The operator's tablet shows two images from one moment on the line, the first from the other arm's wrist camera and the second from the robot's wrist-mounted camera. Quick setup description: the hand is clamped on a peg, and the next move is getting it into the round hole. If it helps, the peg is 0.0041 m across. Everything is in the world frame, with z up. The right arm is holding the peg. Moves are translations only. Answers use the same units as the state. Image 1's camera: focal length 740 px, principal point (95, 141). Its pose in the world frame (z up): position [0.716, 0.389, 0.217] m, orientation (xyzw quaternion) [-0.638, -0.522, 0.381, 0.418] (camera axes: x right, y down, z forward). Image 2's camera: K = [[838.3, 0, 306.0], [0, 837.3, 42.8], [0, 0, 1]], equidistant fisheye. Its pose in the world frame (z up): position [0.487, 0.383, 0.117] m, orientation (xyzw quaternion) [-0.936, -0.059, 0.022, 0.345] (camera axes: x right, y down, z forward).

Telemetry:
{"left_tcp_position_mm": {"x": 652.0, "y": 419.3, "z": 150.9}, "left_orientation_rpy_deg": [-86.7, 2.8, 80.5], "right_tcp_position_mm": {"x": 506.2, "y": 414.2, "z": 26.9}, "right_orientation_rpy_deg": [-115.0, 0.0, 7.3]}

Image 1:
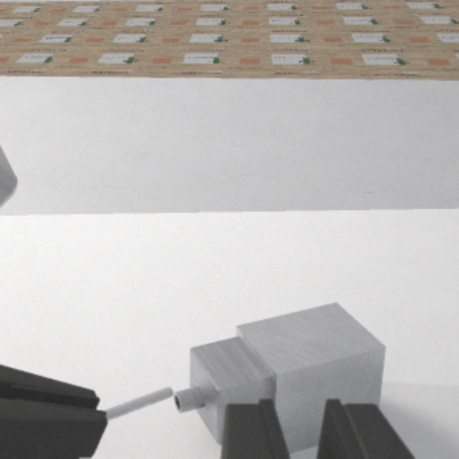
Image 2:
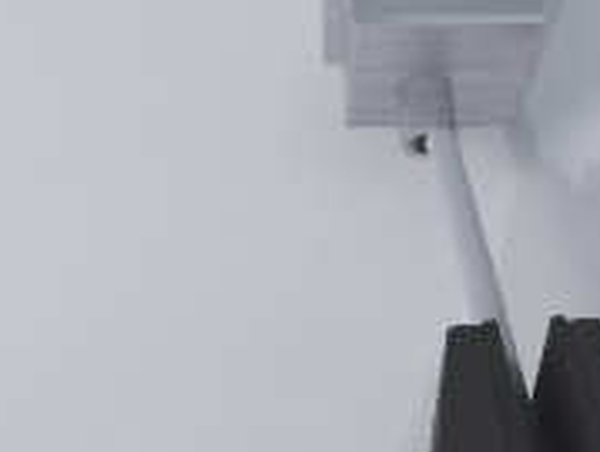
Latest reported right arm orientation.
[-115.0, 0.0, 7.3]
